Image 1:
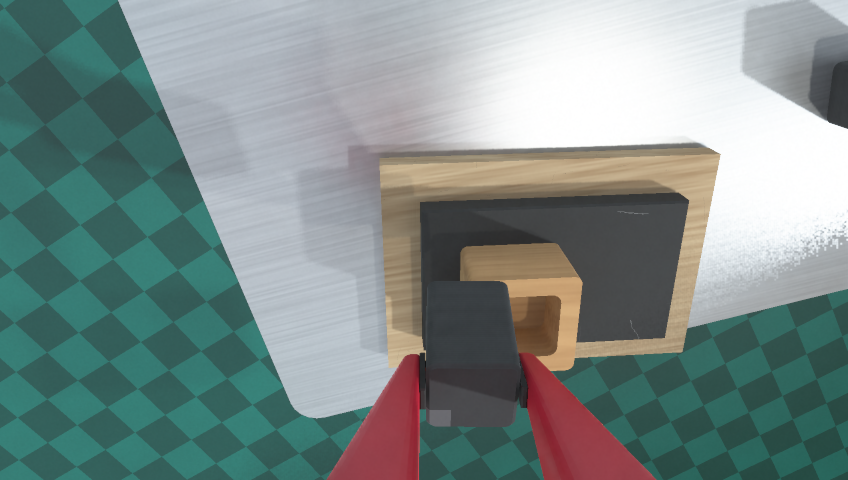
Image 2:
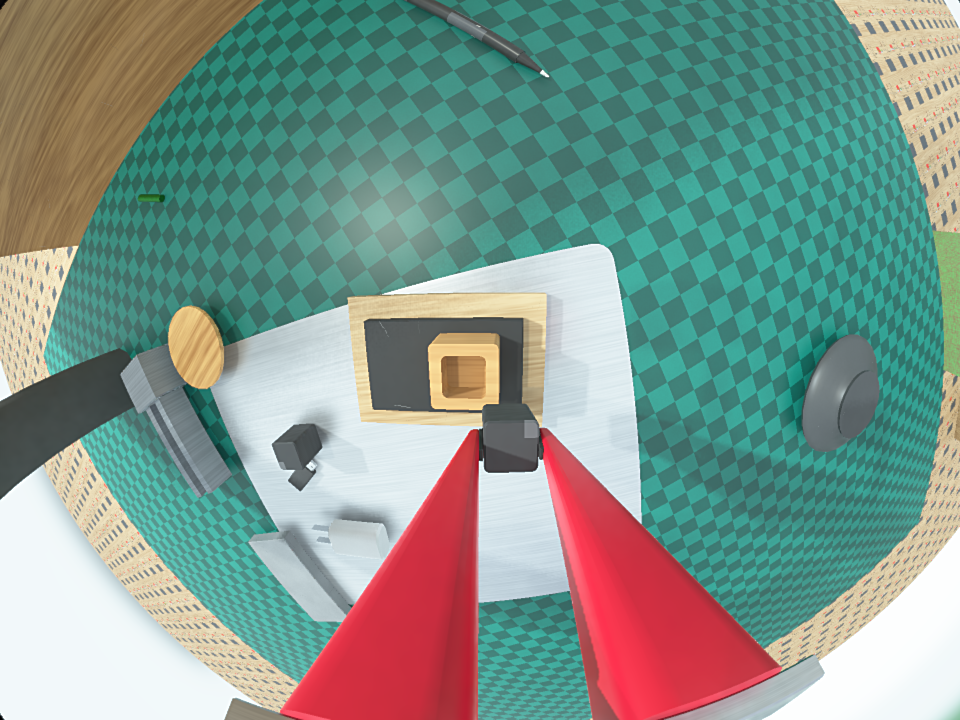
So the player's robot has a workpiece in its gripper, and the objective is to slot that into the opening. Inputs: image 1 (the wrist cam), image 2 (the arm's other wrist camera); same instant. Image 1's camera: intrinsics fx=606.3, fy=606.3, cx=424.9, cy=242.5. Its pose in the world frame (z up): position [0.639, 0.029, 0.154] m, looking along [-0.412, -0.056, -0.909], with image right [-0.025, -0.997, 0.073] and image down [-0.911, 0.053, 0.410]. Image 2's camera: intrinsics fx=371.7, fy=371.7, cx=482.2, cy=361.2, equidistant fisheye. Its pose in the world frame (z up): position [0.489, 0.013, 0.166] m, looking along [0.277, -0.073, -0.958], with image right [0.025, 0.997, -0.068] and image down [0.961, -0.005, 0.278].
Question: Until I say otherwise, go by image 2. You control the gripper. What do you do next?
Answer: Swing the workpiece's back end 3° to the left and 11° further from the camera, pivoting on its leading end. Move the workpiece 2.19 cm to the left and 1.28 cm nearer to the camera. Then guide it straight in.
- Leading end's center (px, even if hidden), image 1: (466, 309)
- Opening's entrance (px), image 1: (524, 327)
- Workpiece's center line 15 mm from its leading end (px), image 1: (469, 352)
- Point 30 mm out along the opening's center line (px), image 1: (551, 393)
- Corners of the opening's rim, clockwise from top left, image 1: (490, 298), (562, 295), (556, 355), (488, 359)
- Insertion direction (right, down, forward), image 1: [-0.07, -0.41, 0.91]
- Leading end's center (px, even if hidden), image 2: (505, 425)
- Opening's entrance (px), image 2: (463, 377)
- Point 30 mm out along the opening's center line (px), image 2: (454, 402)
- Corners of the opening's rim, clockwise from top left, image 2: (440, 355), (485, 356), (486, 399), (442, 398)
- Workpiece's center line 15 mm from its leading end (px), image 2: (508, 436)
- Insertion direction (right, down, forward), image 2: [0.07, -0.28, 0.96]
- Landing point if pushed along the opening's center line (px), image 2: (505, 411)
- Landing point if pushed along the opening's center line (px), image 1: (458, 281)
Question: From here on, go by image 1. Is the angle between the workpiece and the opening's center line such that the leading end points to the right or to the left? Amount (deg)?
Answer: 8° right
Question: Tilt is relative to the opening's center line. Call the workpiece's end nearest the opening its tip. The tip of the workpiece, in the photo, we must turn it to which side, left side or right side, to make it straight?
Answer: left
